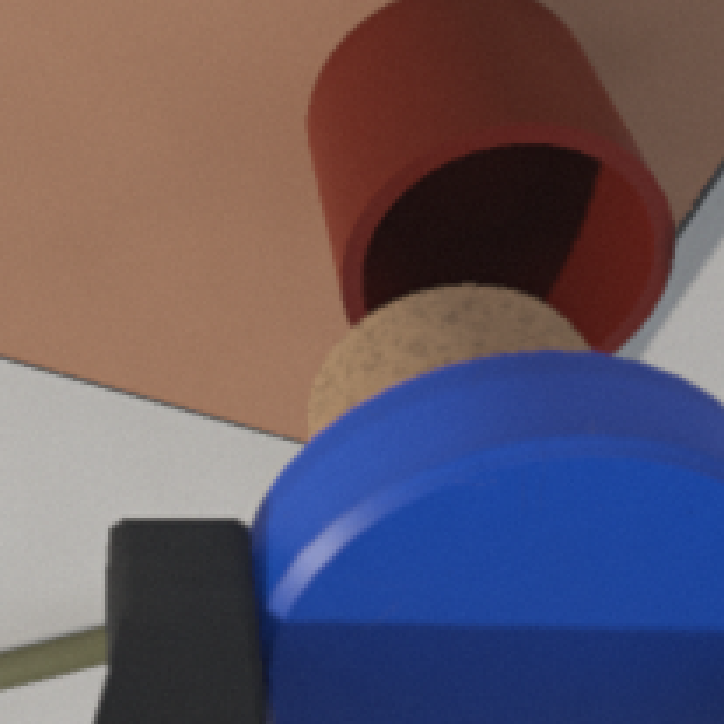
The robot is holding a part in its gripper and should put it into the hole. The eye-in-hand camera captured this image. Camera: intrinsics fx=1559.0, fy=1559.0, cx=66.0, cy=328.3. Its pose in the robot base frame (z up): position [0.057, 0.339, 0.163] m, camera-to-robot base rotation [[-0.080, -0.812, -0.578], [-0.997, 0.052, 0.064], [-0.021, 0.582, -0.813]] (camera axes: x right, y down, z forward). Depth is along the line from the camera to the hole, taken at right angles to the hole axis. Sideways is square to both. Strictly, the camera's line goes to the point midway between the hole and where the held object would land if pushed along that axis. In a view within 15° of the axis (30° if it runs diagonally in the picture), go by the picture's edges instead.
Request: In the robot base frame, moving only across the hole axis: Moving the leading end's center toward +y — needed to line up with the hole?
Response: No

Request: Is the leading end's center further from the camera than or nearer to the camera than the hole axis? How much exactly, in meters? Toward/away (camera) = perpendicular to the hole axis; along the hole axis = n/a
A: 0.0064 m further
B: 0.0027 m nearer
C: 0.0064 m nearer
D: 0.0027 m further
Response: C

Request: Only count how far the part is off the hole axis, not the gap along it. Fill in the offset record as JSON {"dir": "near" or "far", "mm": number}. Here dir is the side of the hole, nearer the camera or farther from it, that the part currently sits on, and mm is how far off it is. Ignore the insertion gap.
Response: {"dir": "near", "mm": 6.4}

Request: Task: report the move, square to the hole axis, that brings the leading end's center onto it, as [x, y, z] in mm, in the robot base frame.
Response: [-3.5, -9.8, 0.0]

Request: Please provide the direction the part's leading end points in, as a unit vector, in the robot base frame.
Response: [0.00, 0.04, -1.00]

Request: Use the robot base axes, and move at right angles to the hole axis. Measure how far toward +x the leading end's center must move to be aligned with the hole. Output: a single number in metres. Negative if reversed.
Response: -0.0035

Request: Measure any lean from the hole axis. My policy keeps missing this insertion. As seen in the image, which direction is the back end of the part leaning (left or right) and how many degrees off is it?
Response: Right, 2 degrees

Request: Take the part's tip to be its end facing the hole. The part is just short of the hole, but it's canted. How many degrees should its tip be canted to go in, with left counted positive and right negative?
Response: -2°

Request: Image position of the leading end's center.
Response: (448, 401)

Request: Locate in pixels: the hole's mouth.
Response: (506, 269)

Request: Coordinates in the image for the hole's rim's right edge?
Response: (651, 223)

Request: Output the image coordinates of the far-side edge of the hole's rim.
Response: (539, 375)

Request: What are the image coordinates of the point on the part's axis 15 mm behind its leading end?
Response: (491, 527)

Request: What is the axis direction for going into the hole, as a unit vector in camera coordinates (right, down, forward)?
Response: [0.02, -0.58, 0.81]

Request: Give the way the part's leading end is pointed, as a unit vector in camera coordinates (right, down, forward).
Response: [-0.01, -0.58, 0.81]

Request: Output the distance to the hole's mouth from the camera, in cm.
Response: 15.4 cm

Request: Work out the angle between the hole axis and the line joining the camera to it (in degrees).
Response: 36

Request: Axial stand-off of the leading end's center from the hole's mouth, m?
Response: 0.0238 m

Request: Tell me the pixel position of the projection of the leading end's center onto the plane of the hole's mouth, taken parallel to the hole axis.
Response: (403, 244)

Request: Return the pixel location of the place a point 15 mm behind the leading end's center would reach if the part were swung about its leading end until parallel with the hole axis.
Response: (484, 527)
